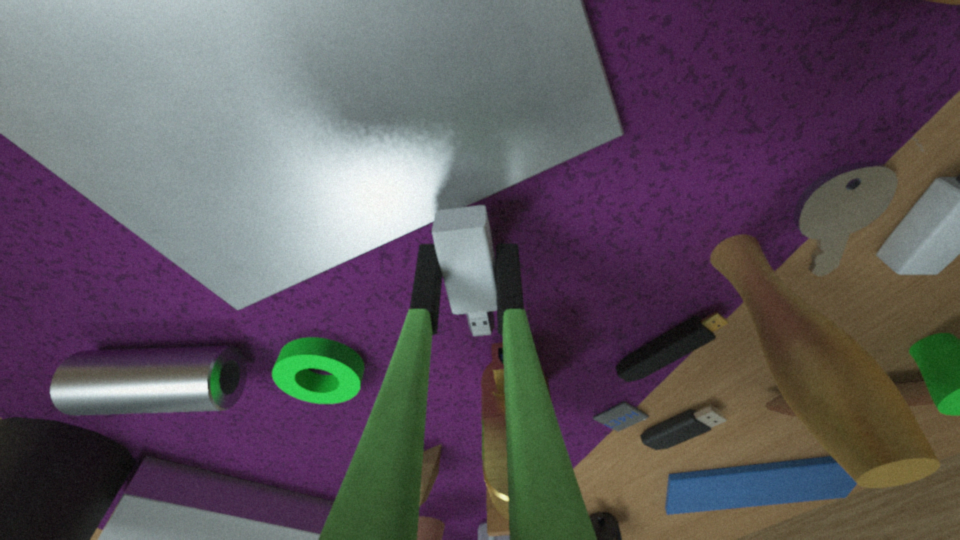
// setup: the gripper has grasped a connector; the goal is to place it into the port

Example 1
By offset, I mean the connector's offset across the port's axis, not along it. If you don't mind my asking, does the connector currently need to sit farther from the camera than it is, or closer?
farther
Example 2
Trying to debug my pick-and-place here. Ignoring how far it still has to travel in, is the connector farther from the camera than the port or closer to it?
Closer
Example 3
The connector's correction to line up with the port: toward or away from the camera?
Away
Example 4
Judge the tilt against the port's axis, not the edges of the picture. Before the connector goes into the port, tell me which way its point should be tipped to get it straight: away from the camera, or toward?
Away
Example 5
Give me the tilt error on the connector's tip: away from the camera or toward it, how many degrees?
Toward the camera, 3°
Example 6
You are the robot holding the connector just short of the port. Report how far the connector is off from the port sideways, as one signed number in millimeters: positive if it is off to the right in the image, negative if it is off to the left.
-7.1 mm
